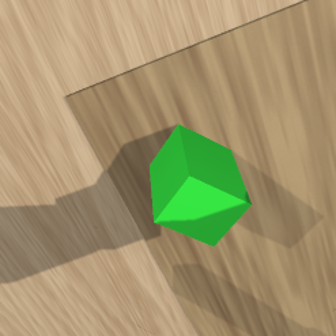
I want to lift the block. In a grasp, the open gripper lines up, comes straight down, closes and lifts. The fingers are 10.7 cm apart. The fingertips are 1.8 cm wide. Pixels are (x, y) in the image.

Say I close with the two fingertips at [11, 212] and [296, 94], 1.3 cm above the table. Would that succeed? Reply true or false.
false
